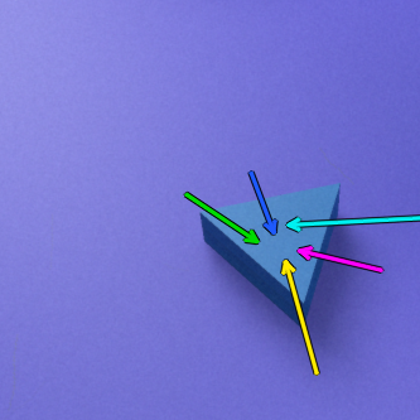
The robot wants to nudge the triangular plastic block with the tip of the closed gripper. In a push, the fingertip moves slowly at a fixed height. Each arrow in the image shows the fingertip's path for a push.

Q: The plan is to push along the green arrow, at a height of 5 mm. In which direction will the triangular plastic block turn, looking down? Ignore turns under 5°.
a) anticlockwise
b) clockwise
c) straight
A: a
